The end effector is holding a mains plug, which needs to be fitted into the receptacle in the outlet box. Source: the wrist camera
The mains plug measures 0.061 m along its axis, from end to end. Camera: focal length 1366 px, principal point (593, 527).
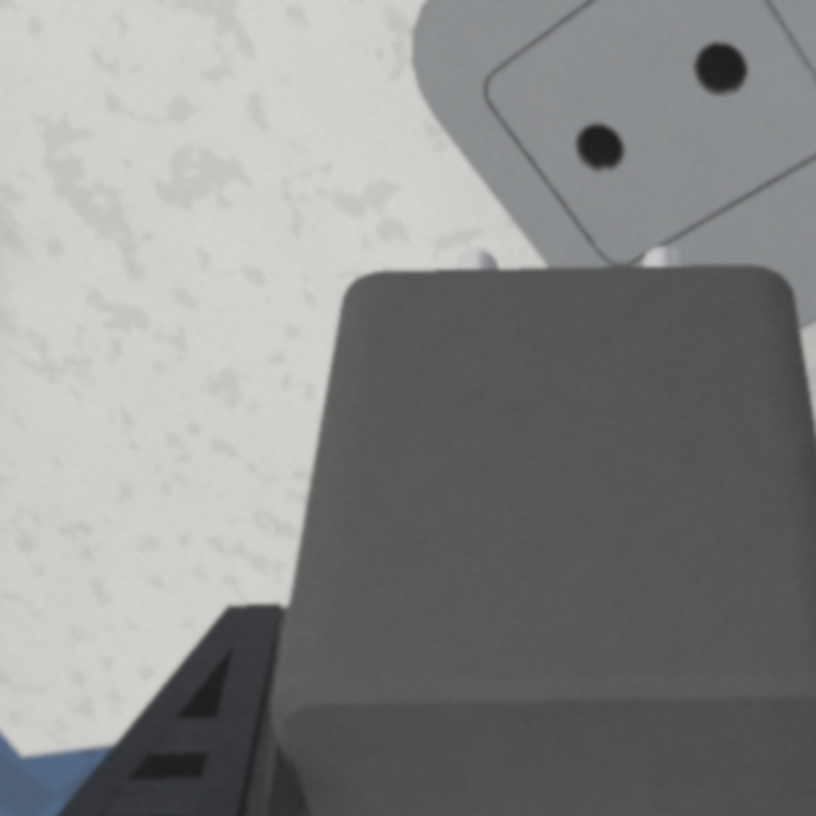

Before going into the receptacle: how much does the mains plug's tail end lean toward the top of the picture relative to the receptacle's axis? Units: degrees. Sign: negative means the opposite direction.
-9

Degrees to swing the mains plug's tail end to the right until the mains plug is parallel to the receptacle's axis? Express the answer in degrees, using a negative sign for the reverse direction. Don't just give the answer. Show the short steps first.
Tip at (570, 262)
50 mm back along its center line: (569, 663)
If it were straight, that would be at (360, 570)
The difference has a component of 192.2 px to the right
At about 12.52 px/mm, that's 192.2 / 12.52 = 15.4 mm
Its tail end leans asin(15.4 / 50) = 18° that way, so its tip points to the left
Answer: -18

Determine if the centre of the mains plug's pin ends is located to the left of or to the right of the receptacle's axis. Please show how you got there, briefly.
Tip at (570, 262), receptacle at (658, 110)
Gap along the axis ≈ 38.0 mm
Pushed straight in, it lands at (668, 119)
Its miss has a component of 10.2 px to the right
Scale that way ≈ 7.96 px/mm
Offset = 10.2 / 7.96 = 1.3 mm
Answer: right

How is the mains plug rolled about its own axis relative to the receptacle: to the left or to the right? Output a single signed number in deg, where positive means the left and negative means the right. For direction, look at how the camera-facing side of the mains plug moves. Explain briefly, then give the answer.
Across its tip, its midline runs from (456, 264) to (684, 260)
Matched to the receptacle, that would run from (487, 319) to (660, 200)
So it's rolled about 39° to the right
Answer: -39

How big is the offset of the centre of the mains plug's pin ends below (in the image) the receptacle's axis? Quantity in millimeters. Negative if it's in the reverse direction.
1.0

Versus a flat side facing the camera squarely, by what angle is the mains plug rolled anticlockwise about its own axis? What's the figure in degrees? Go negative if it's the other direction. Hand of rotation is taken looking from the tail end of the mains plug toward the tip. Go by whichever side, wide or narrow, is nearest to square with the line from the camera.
1
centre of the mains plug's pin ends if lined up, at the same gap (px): (558, 251)
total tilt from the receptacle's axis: 20°
